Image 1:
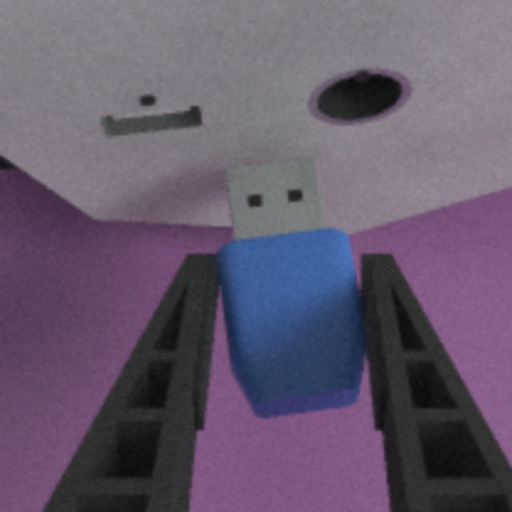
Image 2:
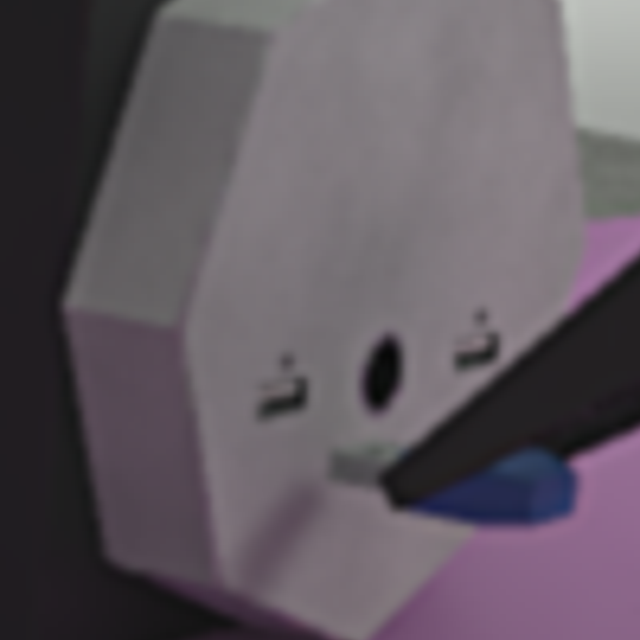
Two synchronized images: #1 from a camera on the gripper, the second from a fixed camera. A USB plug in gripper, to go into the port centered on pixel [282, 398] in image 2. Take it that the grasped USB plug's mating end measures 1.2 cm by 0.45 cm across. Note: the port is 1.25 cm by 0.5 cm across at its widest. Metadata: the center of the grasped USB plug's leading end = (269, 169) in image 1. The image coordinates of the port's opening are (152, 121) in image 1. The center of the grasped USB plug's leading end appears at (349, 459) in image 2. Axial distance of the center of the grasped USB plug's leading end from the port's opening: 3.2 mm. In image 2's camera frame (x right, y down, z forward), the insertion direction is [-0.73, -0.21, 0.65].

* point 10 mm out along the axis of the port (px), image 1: (159, 191)
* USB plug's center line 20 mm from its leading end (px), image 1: (291, 305)
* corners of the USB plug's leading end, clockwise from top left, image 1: (223, 166), (314, 154), (313, 171), (225, 183)
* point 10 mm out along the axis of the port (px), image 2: (343, 412)
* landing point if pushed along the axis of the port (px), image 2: (330, 455)
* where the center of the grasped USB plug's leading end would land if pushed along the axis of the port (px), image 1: (266, 148)
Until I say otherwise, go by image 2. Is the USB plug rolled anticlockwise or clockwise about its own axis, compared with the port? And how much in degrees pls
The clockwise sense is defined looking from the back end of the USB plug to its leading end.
0°
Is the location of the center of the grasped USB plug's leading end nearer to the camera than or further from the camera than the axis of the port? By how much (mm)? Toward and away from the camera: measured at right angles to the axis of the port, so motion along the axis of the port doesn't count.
17 mm further
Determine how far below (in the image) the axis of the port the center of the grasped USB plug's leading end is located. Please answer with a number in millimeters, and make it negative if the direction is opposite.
6
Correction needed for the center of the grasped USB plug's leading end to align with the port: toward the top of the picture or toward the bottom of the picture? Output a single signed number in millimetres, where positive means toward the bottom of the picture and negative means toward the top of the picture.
-6
